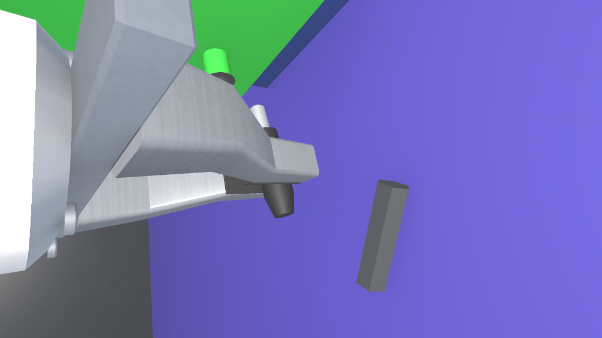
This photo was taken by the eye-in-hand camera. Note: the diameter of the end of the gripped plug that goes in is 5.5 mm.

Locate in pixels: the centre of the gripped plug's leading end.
(256, 107)

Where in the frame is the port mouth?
(219, 81)

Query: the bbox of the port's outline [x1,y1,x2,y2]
[210, 76, 228, 86]

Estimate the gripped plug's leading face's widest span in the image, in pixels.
11

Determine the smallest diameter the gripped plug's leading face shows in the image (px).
6

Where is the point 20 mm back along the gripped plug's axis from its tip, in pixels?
(269, 157)

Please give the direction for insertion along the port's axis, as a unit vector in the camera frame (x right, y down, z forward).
[-0.23, -0.94, 0.25]

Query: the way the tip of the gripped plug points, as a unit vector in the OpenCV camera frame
[-0.27, -0.92, 0.28]

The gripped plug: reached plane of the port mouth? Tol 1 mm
no

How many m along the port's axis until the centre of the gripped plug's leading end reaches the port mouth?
0.0086 m

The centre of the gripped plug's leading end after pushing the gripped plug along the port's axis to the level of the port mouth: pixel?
(252, 86)

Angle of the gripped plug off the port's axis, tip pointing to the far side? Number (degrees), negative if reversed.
2

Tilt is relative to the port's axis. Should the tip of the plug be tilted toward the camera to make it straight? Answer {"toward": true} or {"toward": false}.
{"toward": true}

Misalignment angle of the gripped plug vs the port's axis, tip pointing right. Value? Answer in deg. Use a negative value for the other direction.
-2

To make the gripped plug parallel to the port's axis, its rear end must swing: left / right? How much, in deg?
2 deg left

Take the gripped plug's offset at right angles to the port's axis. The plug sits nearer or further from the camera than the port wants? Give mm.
Further, 5.9 mm.

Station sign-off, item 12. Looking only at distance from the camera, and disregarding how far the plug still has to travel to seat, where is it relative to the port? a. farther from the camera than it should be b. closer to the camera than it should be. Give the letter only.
a

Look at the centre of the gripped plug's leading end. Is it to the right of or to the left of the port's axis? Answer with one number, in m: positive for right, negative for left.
0.0109

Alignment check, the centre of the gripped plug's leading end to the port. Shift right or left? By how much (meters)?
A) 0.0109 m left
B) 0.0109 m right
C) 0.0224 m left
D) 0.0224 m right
A
